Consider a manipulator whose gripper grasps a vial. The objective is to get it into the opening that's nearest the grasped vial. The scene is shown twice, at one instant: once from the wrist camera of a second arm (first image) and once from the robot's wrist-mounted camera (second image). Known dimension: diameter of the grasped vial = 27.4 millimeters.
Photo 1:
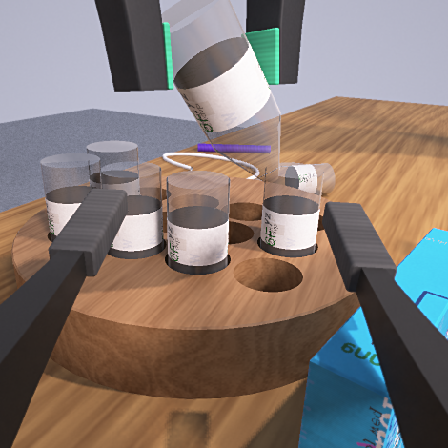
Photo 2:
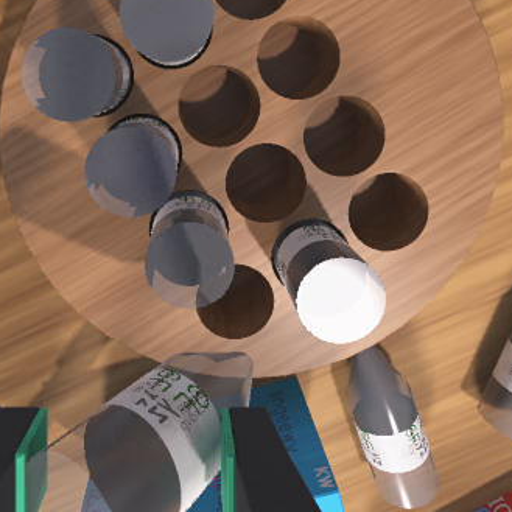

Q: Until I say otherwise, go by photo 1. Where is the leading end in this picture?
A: (271, 177)
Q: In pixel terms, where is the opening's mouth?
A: (267, 273)
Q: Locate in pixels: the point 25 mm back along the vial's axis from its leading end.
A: (245, 127)
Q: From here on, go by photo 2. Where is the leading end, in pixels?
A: (243, 363)
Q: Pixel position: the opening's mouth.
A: (234, 302)
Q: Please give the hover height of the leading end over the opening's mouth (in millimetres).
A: 44
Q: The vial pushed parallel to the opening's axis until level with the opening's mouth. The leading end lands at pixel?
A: (230, 300)
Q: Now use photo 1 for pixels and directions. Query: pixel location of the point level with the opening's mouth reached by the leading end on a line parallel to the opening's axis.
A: (264, 274)
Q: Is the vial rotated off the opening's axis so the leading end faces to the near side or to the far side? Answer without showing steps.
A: far side
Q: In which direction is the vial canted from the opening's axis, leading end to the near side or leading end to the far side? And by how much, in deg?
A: 24° to the far side
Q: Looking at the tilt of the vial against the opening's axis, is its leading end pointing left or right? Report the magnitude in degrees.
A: 25° right
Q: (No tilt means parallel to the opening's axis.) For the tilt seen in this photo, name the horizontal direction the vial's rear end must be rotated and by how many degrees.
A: Right, 25°
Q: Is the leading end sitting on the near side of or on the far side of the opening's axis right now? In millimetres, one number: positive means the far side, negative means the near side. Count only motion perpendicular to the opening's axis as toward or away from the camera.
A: -1
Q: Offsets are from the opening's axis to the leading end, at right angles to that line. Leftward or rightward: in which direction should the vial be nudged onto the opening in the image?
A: Rightward
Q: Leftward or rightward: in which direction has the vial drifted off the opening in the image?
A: Leftward
